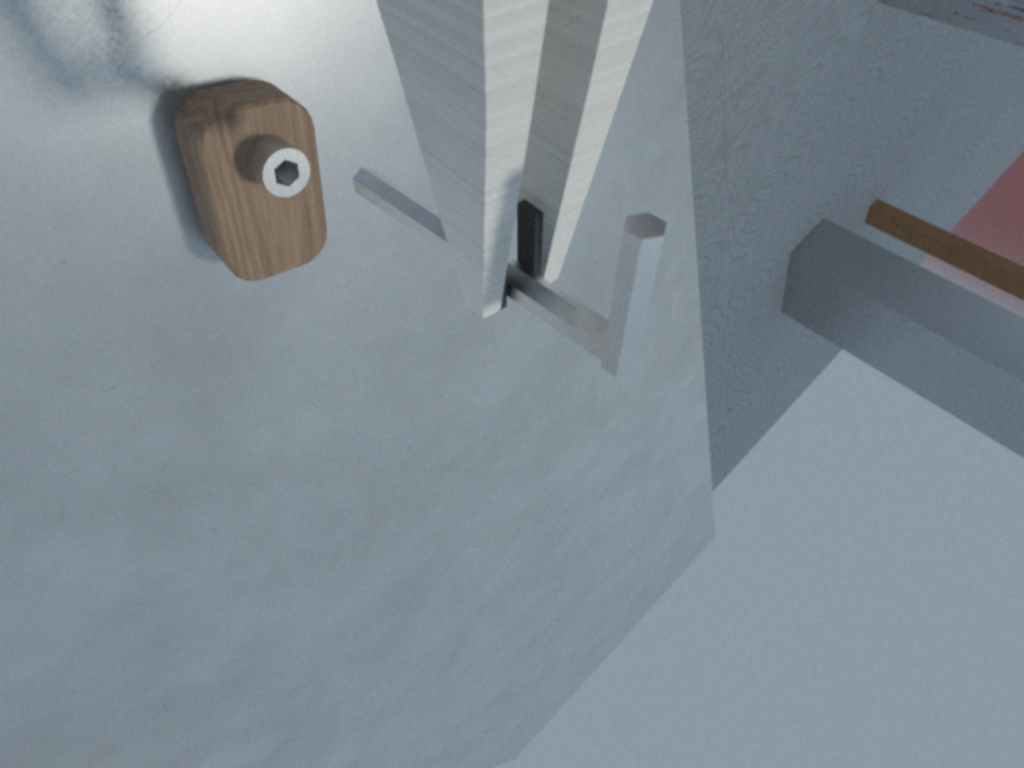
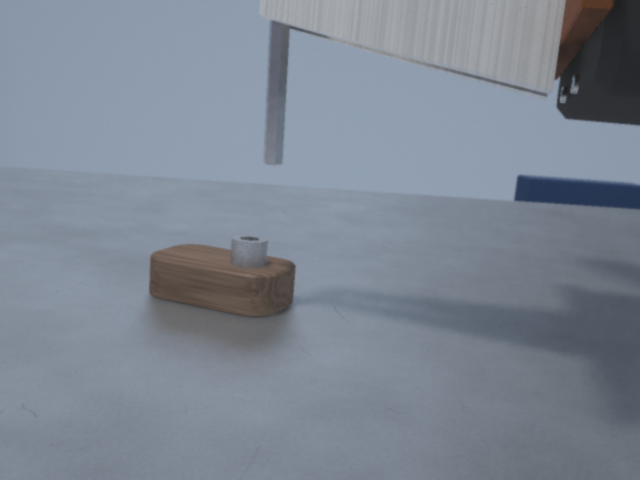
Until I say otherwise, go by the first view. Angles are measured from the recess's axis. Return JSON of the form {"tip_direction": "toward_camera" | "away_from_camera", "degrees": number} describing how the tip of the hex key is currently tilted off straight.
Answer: {"tip_direction": "toward_camera", "degrees": 2}
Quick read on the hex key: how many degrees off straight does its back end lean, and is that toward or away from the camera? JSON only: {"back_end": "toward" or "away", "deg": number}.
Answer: {"back_end": "away", "deg": 2}
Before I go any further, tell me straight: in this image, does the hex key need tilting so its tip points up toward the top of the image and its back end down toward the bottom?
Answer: Yes
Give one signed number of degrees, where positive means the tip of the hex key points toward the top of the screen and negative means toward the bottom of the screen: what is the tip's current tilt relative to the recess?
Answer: -3
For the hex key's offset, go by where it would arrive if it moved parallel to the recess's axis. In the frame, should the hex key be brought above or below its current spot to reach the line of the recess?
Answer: Below
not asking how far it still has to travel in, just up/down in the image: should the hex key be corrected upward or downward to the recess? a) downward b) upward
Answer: a
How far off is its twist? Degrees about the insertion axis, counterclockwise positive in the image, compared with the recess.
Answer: +7
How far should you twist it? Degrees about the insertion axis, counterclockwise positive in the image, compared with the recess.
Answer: -7
